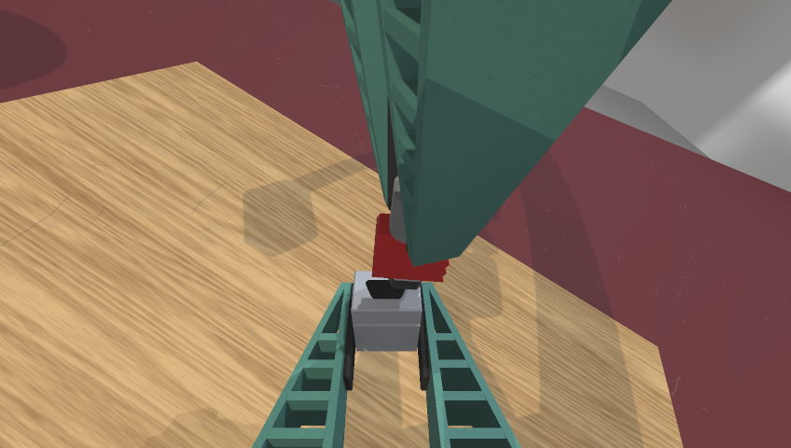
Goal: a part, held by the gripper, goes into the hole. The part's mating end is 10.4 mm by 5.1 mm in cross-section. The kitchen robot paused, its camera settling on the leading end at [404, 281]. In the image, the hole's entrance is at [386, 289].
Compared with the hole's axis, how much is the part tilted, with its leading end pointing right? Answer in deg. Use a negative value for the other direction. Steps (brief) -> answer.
Leading end at [404, 281]
10 mm back along its center line: [409, 256]
If it were straight, that would be at [406, 256]
The difference has a component of 3.5 px right
At about 4.1 px/mm, that's 3.5 / 4.1 = 0.9 mm
Its tail end leans asin(0.9 / 10) = 5° that way, so its leading end points left
So: -5
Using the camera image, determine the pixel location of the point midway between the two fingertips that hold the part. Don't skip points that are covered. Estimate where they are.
[418, 224]
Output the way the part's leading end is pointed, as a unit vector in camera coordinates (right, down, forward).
[-0.08, 0.73, 0.68]
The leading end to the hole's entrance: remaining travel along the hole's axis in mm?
3.4 mm
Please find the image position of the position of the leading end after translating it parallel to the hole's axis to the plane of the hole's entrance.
[404, 289]
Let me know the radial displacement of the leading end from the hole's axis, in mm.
4.8
